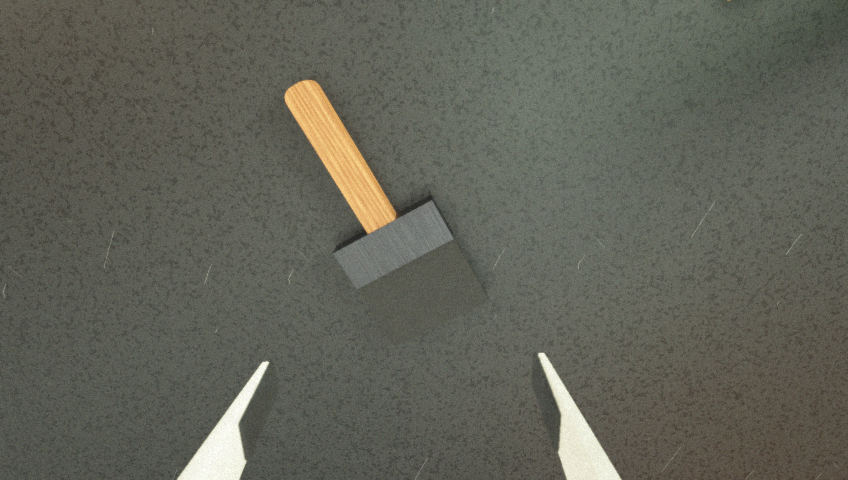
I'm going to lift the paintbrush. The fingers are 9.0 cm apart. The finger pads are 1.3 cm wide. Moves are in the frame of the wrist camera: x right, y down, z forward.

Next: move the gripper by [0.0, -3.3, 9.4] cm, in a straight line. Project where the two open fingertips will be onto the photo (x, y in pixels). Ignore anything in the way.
[326, 267] and [494, 262]

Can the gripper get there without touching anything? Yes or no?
Yes

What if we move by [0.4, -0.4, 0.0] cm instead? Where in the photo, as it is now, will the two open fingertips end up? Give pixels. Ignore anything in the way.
[288, 364] and [543, 356]

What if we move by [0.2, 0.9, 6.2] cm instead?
[318, 360] and [508, 354]
